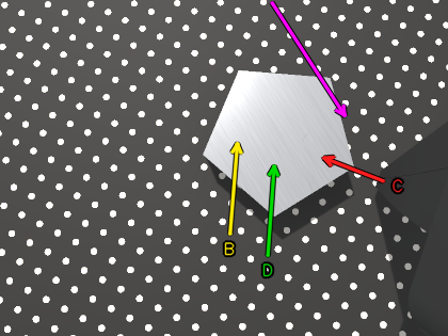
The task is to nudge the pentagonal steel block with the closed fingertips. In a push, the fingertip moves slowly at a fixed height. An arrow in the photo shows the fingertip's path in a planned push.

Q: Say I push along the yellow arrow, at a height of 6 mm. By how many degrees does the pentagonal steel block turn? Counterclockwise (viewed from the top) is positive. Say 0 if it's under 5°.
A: -26
